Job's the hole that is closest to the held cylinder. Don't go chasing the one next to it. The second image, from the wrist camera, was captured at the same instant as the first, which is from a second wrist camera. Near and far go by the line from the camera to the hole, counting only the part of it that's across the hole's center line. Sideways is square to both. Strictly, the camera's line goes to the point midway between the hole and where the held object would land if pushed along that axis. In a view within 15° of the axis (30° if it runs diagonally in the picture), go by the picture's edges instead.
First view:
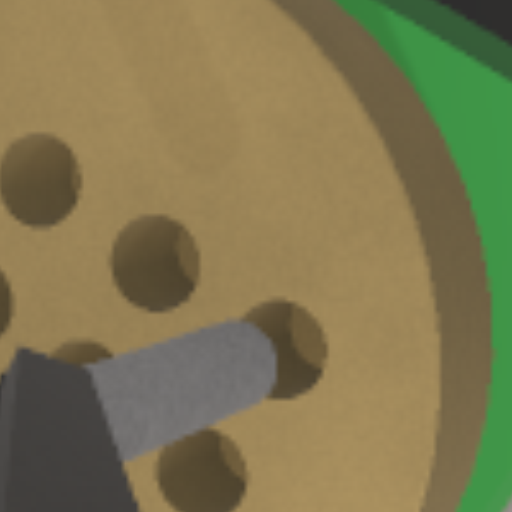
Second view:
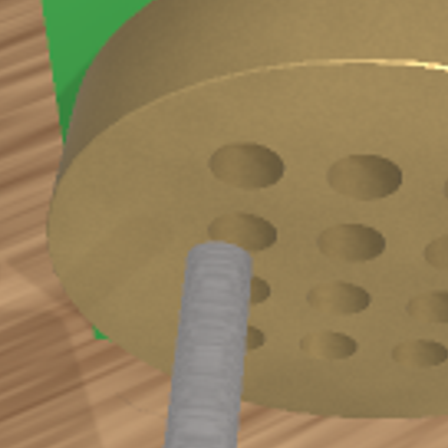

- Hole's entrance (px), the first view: [278, 349]
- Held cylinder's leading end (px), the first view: [235, 364]
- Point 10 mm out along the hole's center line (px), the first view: [241, 365]
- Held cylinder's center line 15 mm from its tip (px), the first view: [162, 392]
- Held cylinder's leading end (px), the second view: [219, 259]
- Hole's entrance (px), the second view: [246, 166]
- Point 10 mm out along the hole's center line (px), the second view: [239, 226]
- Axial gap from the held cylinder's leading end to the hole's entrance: 1.61 cm
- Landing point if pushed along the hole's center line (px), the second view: [232, 160]
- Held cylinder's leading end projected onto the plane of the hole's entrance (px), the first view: [296, 339]
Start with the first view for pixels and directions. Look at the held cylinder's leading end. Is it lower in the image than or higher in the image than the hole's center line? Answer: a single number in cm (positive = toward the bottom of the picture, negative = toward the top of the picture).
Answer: -0.03
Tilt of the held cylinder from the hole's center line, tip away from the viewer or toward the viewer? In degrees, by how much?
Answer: Toward, 2°
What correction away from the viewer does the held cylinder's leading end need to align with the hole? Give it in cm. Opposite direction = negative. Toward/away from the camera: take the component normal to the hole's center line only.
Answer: 0.22
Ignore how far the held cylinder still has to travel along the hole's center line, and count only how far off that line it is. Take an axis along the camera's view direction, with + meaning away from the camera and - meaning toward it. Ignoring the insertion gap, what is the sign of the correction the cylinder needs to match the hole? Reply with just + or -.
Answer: +
